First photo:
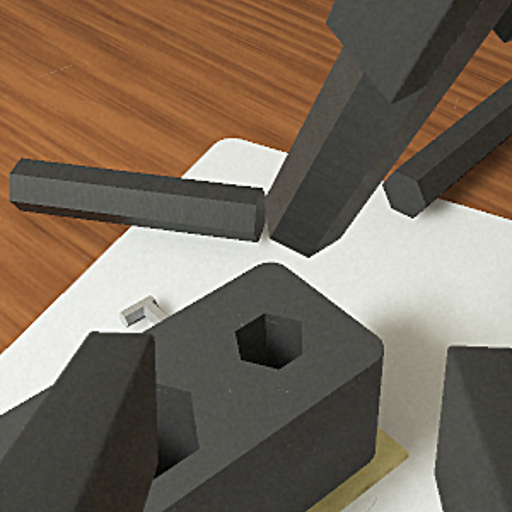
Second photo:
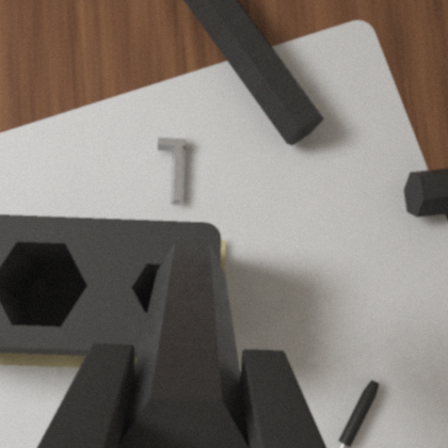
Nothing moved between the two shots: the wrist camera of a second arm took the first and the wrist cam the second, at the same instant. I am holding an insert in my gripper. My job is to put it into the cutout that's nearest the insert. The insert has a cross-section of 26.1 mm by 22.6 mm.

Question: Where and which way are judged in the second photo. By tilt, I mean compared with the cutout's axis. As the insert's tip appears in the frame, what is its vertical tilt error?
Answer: Tip tilted up

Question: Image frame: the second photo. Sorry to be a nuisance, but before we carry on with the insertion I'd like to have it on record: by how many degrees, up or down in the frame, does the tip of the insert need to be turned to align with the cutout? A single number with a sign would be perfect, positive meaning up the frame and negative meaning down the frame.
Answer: -27°

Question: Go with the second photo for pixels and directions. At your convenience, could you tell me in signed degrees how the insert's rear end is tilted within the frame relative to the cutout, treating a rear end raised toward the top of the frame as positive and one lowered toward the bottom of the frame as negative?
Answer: -27°

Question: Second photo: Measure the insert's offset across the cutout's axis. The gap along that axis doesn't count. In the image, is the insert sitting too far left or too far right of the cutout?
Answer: Right

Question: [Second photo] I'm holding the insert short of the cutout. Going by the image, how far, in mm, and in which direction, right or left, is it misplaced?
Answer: 13.2 mm, right

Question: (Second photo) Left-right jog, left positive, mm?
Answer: 13.2 mm

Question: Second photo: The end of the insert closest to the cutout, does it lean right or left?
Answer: It leans right.

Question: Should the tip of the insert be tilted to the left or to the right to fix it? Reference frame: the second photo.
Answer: The tip should be tilted to the left.

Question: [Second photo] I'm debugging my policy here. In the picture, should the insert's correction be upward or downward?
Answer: Upward
